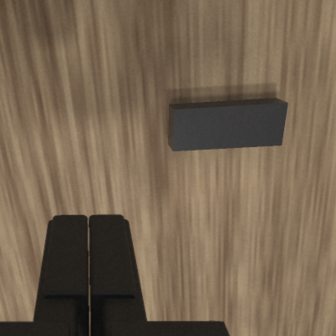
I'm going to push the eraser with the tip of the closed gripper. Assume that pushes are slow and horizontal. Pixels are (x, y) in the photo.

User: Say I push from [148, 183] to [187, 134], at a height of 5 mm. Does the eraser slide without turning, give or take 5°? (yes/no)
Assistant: no
